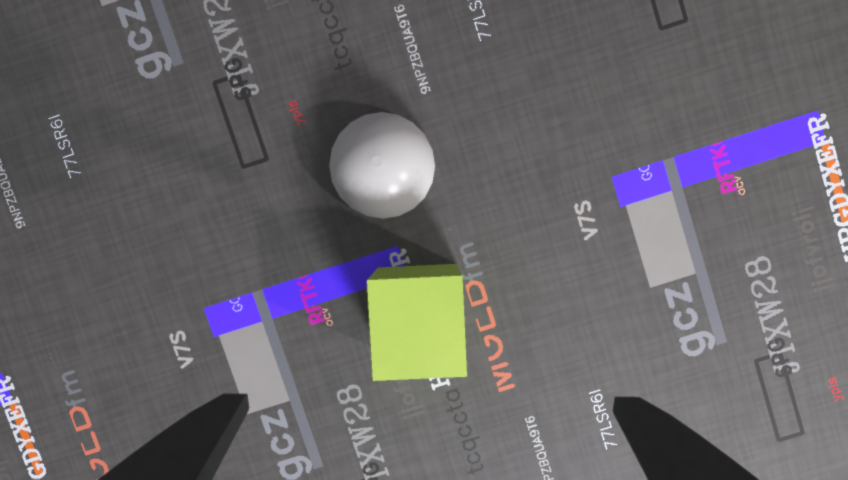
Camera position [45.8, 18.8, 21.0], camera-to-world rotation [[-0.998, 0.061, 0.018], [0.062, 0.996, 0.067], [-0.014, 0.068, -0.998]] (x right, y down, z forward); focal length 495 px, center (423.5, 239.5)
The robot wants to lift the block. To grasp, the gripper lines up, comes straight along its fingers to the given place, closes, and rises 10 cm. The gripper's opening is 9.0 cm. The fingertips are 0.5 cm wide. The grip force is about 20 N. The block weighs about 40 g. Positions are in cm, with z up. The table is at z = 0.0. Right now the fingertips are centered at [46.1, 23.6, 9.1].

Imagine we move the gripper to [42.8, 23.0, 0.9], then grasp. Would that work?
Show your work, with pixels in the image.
Open fingertips: [399, 302] and [620, 303]
Their height above the table: 0.9 cm
Way in: a finger hits the block at [394, 342].
Answer: No.
